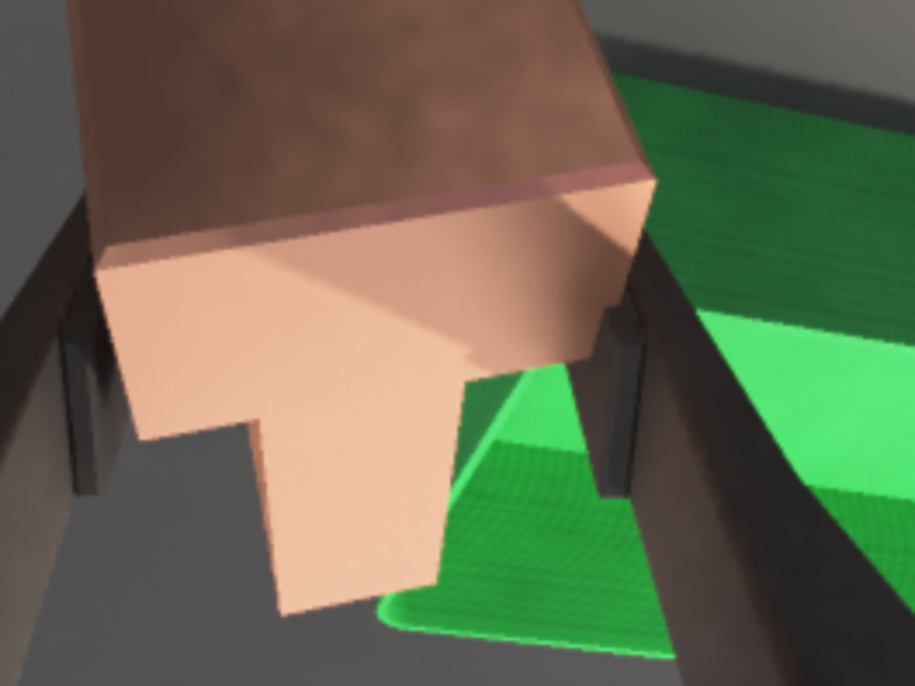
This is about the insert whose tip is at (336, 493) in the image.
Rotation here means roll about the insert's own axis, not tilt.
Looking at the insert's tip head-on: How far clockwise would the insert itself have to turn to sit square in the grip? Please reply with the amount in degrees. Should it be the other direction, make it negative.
-12
